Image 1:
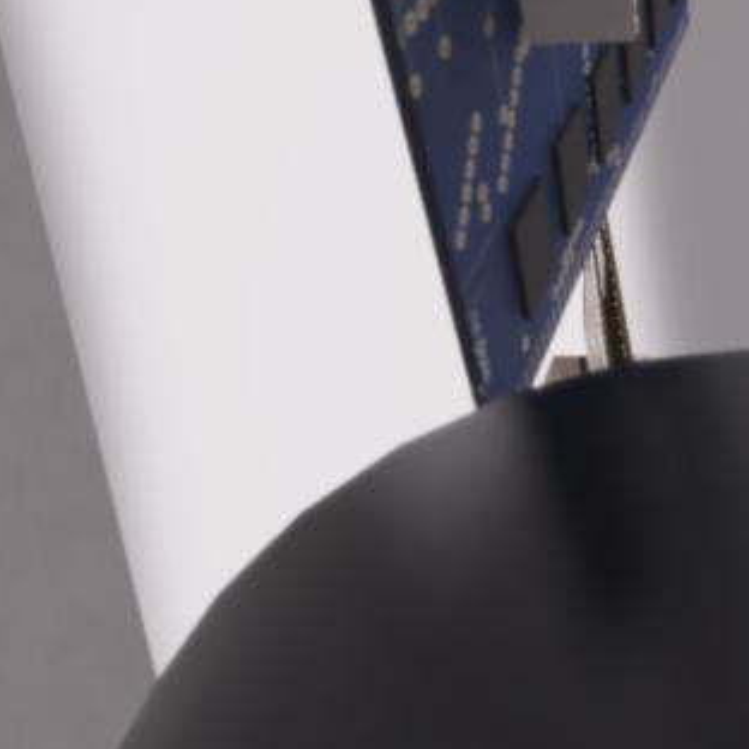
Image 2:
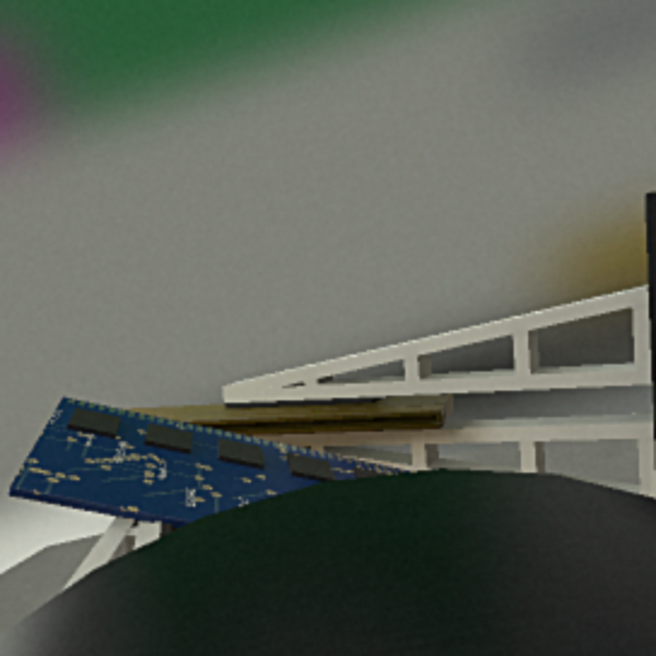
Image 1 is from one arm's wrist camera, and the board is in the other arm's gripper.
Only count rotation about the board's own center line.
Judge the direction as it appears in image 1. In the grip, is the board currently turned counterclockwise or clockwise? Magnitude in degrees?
14° clockwise

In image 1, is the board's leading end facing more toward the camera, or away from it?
Away

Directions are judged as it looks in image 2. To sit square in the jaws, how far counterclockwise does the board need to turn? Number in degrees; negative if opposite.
14

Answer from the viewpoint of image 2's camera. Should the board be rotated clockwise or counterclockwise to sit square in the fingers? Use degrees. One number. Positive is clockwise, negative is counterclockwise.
-14
